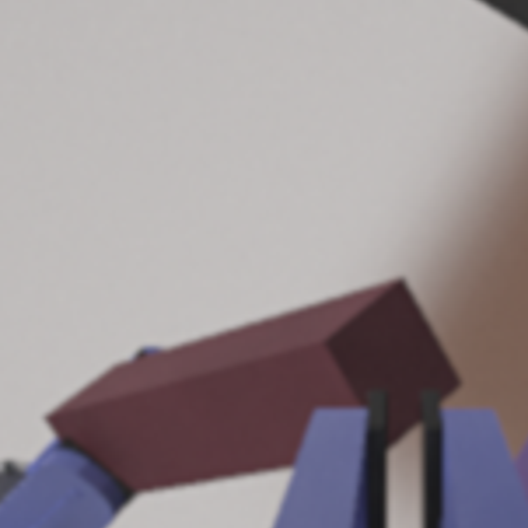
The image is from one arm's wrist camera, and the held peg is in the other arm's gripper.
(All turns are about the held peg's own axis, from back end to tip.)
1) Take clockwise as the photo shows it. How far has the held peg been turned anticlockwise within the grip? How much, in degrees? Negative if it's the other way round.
-12
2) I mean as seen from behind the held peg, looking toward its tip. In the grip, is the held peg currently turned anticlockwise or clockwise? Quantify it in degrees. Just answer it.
Anticlockwise, 12 deg
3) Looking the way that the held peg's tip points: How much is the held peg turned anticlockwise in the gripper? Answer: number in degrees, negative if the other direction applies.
12
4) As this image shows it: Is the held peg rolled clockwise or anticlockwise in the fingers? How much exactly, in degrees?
Clockwise, 12 deg
